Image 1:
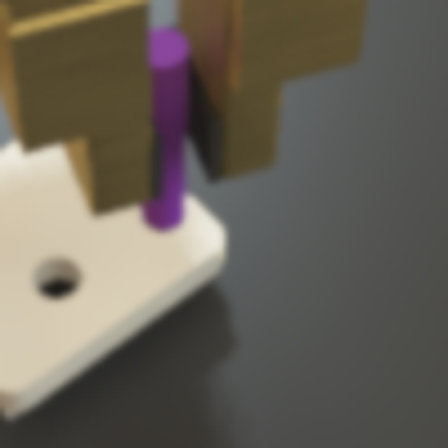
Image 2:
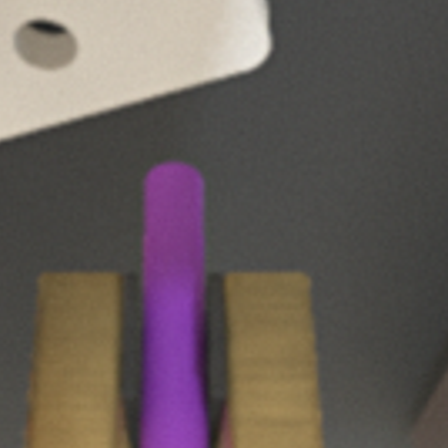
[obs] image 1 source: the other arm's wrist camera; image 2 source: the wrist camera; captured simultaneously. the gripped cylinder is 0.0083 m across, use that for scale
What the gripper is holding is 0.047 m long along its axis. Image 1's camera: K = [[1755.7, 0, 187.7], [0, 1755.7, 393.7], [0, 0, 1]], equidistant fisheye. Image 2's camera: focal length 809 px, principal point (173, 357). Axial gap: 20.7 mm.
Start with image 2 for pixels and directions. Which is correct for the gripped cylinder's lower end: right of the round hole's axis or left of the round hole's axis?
right
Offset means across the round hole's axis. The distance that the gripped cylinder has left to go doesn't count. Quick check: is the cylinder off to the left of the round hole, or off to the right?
It's off to the right.
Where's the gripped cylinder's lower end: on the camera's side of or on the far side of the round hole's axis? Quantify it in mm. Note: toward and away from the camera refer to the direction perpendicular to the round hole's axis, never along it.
4.2 mm to the far side
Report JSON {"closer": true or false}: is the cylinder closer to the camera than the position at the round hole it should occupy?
{"closer": false}
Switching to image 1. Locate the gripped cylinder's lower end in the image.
(162, 213)
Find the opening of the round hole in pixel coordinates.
(56, 278)
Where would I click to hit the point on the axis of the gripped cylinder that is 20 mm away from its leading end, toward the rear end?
(162, 147)
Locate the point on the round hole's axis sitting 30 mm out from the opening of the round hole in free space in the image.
(47, 186)
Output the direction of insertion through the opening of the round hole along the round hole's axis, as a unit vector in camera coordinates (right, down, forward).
[-0.01, 0.48, 0.88]
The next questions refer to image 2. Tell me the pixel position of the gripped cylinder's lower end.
(173, 182)
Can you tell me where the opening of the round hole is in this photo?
(45, 45)
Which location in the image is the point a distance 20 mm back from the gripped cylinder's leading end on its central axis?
(173, 300)
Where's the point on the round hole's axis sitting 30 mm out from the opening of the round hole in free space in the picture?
(29, 207)
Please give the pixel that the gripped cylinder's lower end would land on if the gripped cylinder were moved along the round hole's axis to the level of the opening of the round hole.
(173, 77)
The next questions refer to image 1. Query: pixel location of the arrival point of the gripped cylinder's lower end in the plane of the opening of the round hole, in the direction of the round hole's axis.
(163, 275)
